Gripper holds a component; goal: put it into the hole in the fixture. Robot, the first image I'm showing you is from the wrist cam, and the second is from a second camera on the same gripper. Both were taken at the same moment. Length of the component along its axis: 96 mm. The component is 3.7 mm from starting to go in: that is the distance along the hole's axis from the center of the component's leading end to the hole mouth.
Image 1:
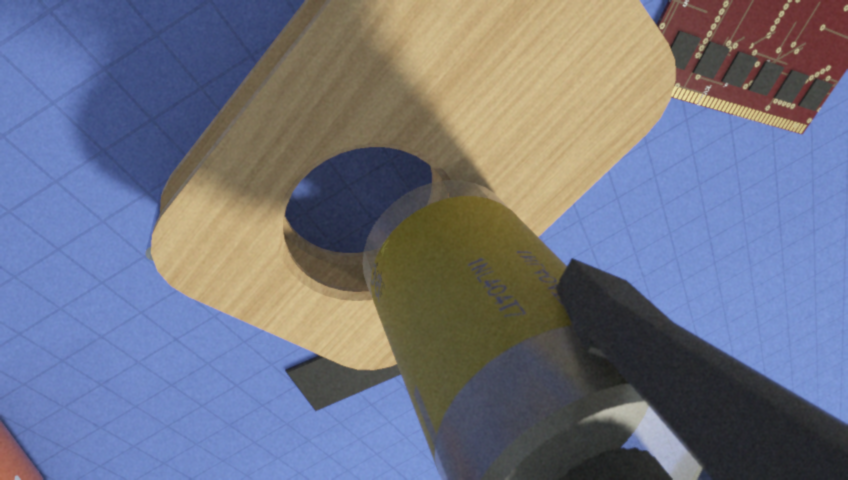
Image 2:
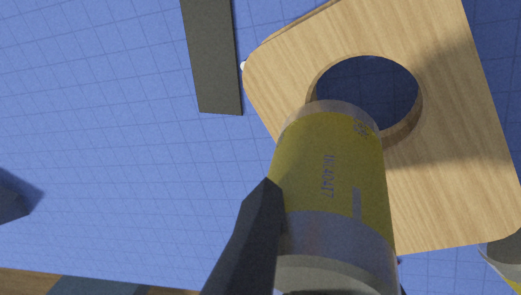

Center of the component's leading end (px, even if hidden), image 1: [439, 251]
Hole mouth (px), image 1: [371, 228]
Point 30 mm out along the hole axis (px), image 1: [394, 296]
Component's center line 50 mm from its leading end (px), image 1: [511, 362]
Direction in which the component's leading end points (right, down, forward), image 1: [-0.29, -0.47, 0.83]
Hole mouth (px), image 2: [363, 110]
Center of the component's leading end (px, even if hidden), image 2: [328, 141]
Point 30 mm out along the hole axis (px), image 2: [360, 145]
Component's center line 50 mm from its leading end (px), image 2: [321, 221]
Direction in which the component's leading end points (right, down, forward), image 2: [0.21, -0.58, 0.79]
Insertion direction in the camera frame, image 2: [0.28, -0.53, 0.80]
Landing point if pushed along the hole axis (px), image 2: [329, 137]
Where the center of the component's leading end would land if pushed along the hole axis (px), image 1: [435, 244]
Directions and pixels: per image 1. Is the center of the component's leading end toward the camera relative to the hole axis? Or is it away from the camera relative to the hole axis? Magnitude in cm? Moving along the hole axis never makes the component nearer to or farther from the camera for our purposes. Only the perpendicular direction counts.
Away, 1.4 cm
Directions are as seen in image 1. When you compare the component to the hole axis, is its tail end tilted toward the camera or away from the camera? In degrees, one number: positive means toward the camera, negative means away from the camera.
+4.2
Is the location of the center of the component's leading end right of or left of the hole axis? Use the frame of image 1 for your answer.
Right
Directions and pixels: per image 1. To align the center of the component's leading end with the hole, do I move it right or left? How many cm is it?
Left, 1.5 cm
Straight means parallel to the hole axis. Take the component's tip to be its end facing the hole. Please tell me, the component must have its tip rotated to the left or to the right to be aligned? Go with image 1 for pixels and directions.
To the right.
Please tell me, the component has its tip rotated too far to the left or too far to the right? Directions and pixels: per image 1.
Too far to the left.
